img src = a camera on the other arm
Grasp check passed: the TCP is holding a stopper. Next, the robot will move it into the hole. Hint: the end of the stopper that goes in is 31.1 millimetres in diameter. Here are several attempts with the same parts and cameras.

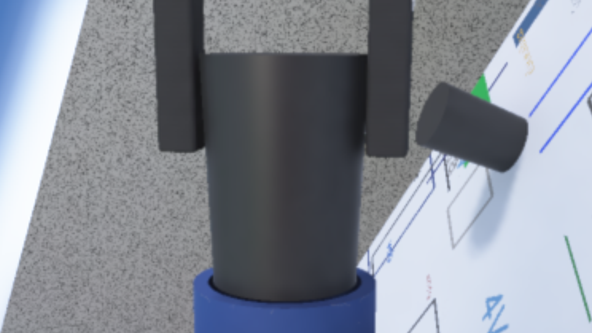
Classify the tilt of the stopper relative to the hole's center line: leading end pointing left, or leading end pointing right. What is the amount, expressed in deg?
0 deg

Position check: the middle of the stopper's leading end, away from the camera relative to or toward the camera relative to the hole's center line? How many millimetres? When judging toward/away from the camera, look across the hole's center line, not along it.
0 mm

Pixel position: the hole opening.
(284, 280)

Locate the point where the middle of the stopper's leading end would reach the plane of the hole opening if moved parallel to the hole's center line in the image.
(284, 280)

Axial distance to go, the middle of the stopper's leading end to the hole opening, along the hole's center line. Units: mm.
0 mm

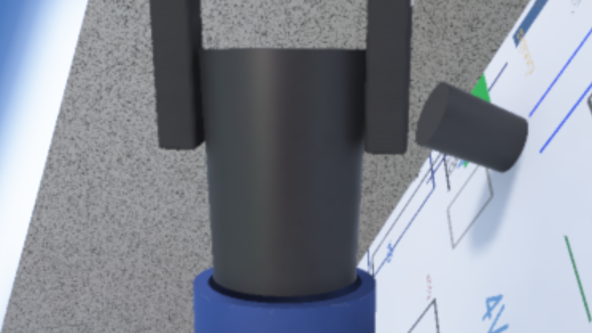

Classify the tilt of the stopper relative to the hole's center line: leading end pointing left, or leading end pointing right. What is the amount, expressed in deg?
0 deg

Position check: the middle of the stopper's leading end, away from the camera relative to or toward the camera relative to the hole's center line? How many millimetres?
0 mm

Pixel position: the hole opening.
(284, 280)

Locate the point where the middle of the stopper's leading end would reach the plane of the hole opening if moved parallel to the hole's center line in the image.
(284, 280)

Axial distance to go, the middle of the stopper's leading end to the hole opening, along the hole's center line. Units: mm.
1 mm

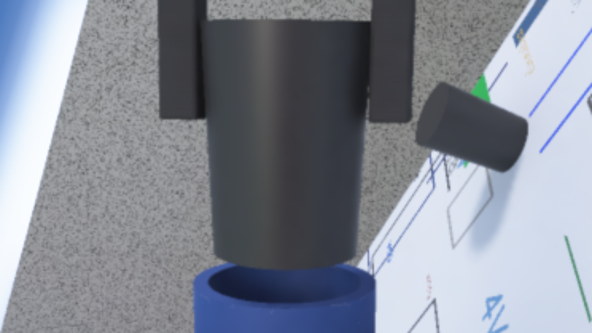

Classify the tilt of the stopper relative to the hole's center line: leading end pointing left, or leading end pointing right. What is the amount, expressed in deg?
0 deg

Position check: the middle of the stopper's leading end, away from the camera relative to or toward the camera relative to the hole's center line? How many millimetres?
0 mm

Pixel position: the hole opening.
(284, 280)

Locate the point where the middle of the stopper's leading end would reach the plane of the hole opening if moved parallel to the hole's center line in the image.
(285, 279)

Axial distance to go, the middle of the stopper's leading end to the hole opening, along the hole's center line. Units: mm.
6 mm

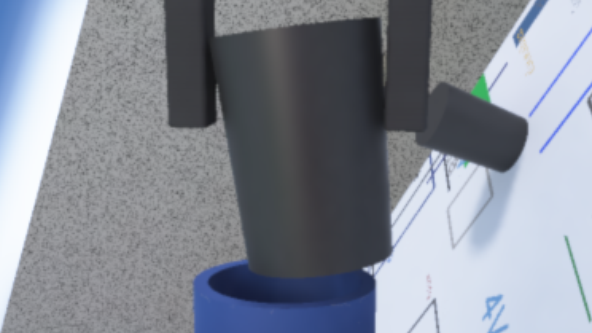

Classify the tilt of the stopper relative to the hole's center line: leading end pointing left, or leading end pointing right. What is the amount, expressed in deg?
7 deg right

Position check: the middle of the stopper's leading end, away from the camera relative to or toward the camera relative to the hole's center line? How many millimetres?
1 mm toward

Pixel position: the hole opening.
(284, 280)

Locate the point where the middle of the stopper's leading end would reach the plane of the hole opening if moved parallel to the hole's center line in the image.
(320, 282)

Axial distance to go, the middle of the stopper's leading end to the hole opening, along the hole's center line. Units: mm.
5 mm

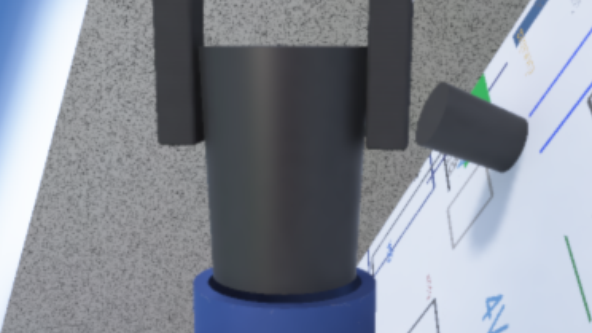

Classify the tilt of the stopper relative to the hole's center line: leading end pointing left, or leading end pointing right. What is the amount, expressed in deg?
0 deg

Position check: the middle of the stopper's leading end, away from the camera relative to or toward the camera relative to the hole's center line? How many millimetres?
0 mm

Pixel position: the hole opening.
(284, 280)

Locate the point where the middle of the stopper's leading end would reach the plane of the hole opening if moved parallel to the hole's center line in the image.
(284, 280)

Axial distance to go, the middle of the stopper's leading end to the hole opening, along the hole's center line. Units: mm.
2 mm

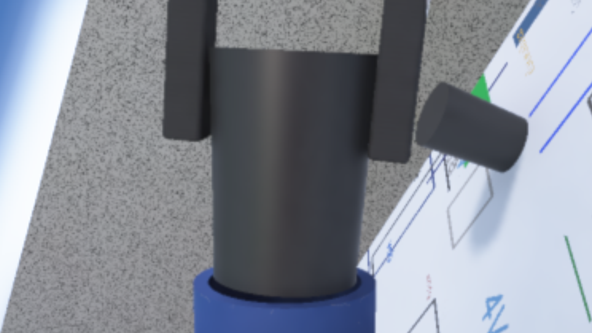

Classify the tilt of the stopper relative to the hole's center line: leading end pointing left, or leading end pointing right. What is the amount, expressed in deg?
2 deg left

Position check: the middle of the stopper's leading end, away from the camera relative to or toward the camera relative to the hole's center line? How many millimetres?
0 mm

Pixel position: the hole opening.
(284, 280)

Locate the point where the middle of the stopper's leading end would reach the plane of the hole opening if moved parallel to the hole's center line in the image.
(284, 280)

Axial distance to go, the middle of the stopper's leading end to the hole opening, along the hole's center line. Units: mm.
1 mm

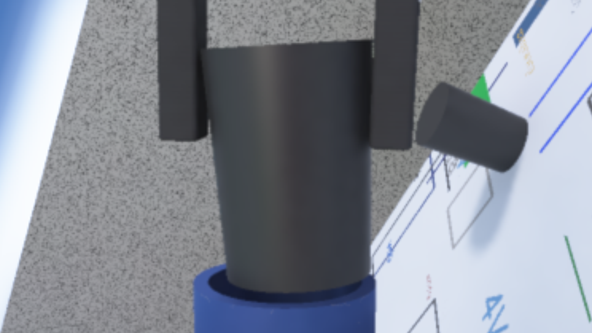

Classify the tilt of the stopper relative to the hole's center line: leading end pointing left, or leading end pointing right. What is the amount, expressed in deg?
3 deg right

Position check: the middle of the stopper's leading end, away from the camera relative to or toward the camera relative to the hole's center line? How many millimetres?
1 mm toward

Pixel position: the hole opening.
(284, 280)

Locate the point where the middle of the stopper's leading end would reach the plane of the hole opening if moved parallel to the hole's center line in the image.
(298, 281)

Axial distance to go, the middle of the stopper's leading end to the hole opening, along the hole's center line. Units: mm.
2 mm

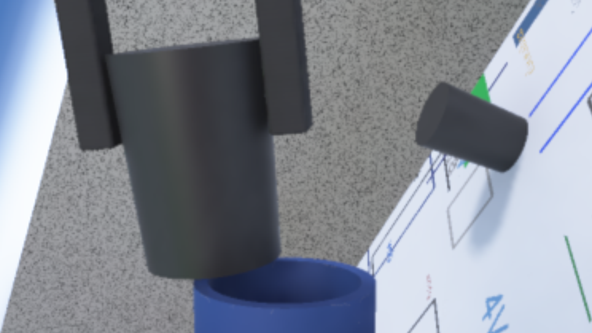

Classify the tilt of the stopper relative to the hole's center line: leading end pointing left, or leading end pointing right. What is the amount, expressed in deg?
6 deg right

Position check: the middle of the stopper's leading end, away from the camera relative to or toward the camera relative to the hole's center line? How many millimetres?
12 mm away

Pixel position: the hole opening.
(284, 280)

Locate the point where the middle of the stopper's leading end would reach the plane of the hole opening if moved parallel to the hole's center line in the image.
(214, 265)

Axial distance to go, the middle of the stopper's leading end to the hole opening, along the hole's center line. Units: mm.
2 mm
